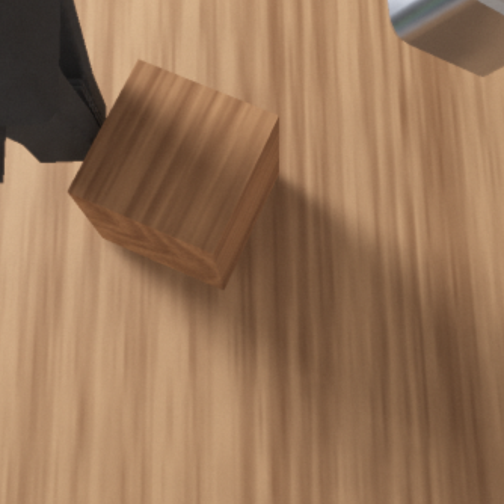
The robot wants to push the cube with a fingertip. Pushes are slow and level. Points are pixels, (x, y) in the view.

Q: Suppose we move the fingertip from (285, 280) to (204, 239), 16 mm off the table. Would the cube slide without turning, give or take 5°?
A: No.
